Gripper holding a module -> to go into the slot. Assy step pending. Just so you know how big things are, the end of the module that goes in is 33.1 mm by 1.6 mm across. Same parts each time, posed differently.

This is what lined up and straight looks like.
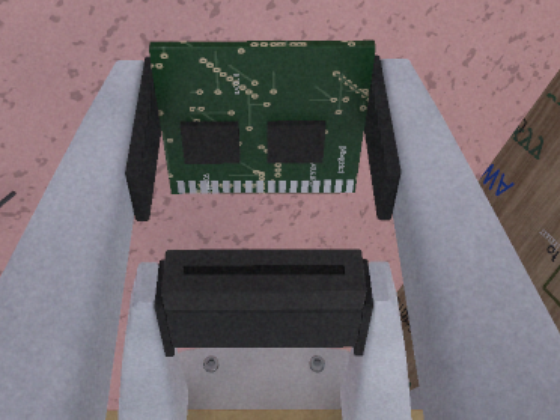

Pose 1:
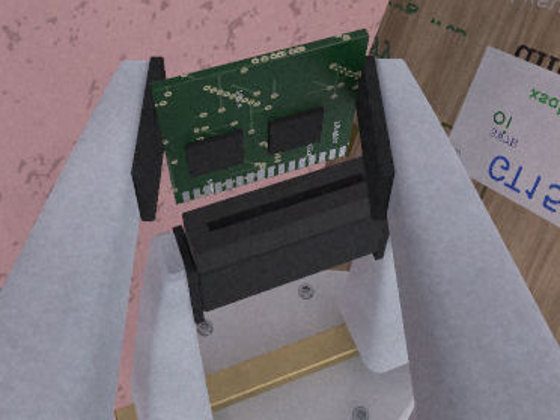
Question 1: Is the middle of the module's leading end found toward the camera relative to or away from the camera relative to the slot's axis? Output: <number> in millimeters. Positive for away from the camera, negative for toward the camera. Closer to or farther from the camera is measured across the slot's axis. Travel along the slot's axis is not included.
-2.5

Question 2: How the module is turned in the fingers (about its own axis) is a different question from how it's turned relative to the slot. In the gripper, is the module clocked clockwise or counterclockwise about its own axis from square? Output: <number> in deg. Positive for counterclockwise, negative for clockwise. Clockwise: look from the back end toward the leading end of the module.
18
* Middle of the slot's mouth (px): (288, 201)
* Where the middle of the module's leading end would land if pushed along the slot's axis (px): (262, 211)

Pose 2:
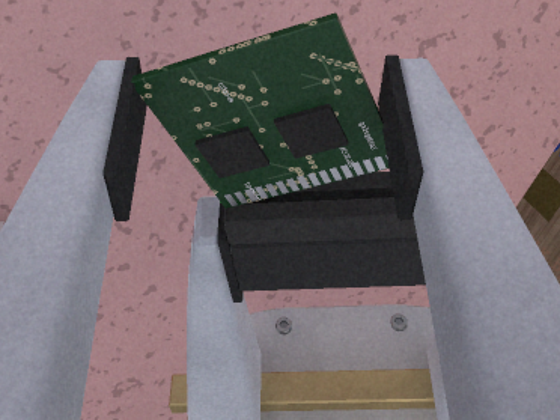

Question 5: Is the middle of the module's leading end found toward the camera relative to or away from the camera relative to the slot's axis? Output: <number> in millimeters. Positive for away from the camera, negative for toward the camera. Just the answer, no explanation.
-1.0

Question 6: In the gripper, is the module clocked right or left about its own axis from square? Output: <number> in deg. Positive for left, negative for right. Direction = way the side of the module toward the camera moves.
0
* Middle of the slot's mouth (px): (336, 194)
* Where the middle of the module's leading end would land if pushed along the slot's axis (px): (311, 200)

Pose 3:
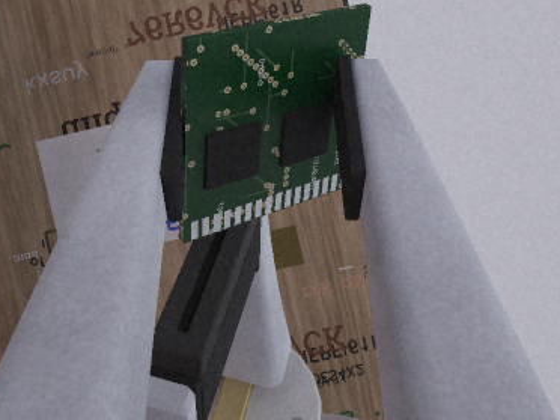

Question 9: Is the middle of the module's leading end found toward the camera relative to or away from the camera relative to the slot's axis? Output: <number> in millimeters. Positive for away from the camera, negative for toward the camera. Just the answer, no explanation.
-9.2

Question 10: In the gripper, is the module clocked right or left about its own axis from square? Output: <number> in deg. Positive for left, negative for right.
-32
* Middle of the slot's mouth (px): (210, 259)
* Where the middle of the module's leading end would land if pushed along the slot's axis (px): (264, 298)

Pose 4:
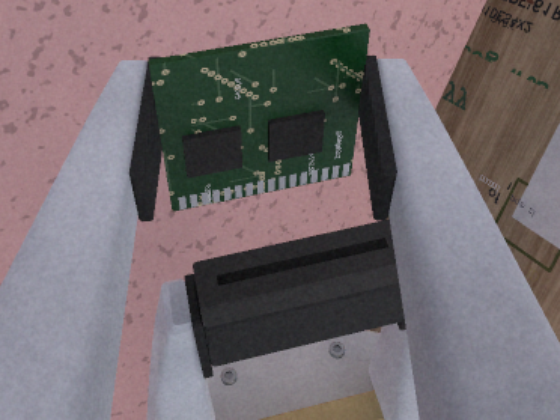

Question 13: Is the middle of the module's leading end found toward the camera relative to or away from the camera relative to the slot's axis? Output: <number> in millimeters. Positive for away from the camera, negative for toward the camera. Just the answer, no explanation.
4.8

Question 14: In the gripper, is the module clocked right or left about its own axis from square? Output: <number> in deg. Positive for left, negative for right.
-14
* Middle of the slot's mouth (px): (303, 261)
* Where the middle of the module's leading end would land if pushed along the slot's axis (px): (265, 240)
